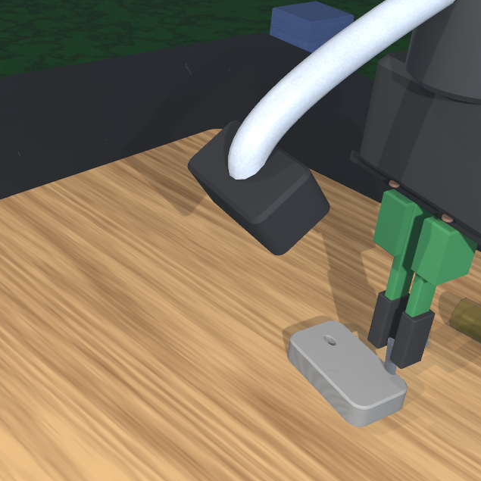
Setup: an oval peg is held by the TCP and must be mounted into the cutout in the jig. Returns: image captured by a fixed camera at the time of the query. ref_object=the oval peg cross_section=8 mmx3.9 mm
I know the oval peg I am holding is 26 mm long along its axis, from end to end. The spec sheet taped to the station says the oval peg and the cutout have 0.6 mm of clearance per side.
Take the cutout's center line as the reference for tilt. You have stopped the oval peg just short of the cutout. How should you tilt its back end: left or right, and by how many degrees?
Right, 5°

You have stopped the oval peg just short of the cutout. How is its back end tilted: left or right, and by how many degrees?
Left, 5°

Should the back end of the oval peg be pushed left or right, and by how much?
Right, 5°

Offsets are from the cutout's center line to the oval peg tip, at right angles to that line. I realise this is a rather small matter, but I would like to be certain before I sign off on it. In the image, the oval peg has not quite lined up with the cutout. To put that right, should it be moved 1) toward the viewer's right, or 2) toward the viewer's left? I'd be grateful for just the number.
2

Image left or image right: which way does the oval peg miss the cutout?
Image right

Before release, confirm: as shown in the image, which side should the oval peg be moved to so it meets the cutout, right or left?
Left

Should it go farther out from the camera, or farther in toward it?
Farther out from the camera, 14.6 mm.

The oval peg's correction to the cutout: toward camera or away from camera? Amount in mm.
Away from camera, 14.6 mm.

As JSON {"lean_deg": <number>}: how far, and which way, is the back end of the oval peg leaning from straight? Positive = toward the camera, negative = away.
{"lean_deg": 18}

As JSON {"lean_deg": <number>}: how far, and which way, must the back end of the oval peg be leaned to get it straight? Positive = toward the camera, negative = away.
{"lean_deg": -18}

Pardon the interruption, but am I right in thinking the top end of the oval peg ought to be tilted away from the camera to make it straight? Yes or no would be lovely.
Yes
